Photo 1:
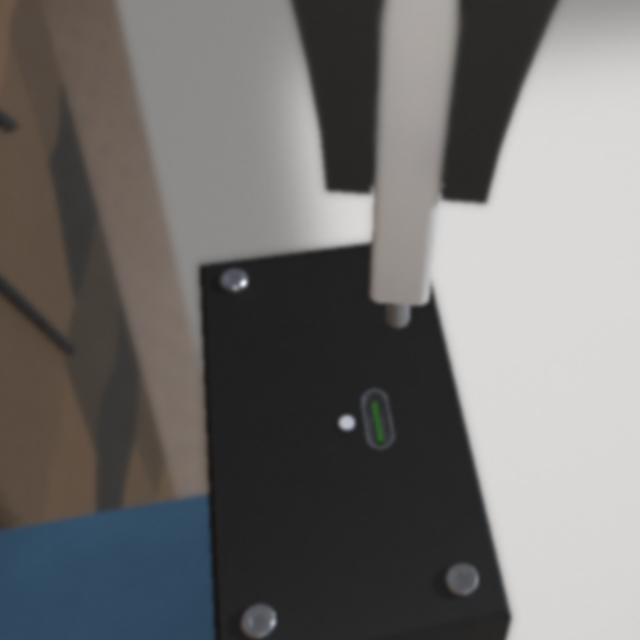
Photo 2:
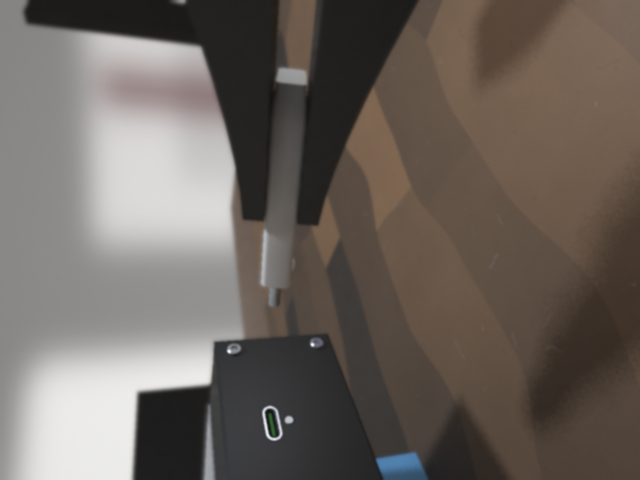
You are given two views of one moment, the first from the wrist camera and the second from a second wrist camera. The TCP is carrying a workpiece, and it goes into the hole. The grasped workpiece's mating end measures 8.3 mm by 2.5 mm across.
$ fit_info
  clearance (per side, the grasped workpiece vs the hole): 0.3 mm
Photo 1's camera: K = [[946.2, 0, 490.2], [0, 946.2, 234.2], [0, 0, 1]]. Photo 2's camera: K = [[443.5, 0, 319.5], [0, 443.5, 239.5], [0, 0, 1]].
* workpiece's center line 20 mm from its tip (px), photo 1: (408, 169)
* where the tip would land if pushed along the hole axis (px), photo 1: (401, 454)
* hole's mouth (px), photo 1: (377, 418)
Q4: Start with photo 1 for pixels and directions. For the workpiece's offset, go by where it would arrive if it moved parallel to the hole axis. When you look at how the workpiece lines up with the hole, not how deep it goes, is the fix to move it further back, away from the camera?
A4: Yes
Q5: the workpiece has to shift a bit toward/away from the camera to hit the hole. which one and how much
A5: away, 5.8 mm
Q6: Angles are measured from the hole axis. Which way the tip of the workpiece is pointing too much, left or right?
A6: It points too much to the left.
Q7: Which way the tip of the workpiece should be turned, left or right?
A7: It should be turned to the right.
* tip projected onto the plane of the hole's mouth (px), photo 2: (259, 403)
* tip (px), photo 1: (399, 297)
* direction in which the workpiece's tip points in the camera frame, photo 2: [-0.11, 0.84, 0.54]
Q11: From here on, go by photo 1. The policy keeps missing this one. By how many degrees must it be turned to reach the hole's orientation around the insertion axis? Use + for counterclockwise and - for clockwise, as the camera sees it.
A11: 13°
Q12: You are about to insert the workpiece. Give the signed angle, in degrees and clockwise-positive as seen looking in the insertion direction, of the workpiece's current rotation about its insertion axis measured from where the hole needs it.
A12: +13°
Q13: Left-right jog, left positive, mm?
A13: 3.2 mm
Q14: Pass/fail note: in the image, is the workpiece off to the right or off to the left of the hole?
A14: Off to the right
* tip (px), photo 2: (275, 295)
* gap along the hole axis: 36.8 mm
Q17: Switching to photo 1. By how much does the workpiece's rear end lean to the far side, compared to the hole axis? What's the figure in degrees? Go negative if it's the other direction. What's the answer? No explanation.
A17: 1
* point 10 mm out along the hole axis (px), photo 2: (276, 397)
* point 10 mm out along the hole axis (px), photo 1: (375, 381)
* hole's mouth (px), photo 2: (272, 422)
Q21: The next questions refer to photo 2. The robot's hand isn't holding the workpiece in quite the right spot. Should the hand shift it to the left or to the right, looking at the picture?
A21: It should shift it to the right.
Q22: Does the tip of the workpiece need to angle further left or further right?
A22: Further left
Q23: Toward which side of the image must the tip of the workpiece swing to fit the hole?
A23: Left
